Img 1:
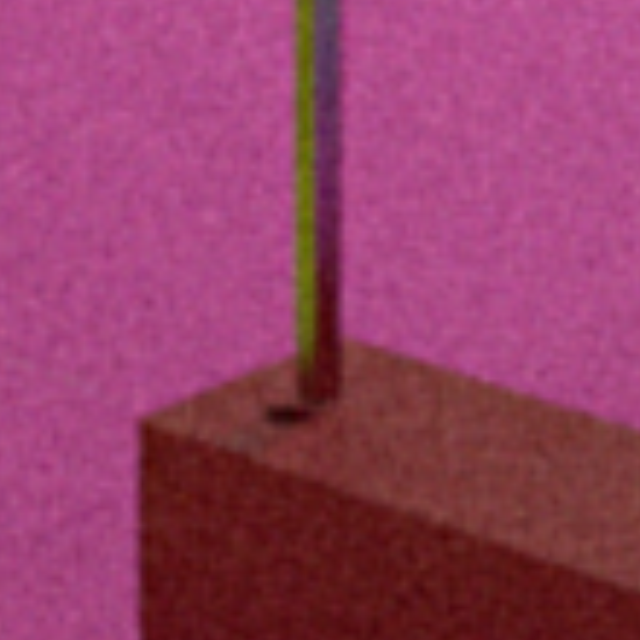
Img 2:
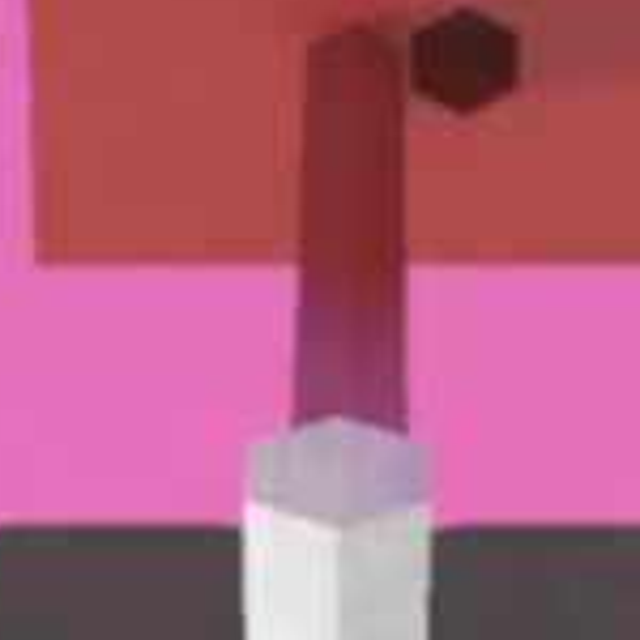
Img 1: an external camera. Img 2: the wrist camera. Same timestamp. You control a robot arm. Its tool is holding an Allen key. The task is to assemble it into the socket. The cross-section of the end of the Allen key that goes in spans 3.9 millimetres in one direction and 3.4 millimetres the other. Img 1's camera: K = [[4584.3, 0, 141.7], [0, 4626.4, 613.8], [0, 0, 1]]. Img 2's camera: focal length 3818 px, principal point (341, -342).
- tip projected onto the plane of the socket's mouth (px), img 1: (319, 399)
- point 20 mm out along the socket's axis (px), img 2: (485, 347)
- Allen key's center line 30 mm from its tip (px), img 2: (348, 557)

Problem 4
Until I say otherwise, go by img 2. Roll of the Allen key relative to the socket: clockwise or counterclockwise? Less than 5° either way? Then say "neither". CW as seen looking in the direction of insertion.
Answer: neither
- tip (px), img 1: (319, 397)
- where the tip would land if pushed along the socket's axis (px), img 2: (355, 67)

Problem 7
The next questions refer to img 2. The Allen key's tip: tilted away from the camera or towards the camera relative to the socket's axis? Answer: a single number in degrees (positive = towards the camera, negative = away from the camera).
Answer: 1

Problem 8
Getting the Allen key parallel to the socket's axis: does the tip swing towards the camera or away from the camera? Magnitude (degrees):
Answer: away, 1°
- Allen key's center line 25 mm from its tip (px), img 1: (319, 73)
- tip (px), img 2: (355, 69)
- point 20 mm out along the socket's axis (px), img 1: (290, 156)
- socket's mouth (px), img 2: (465, 63)
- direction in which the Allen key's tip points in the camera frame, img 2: [0.01, -0.34, 0.94]
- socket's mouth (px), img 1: (287, 414)

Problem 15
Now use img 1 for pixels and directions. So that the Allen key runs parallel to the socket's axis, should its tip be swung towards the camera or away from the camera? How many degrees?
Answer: away, 1°
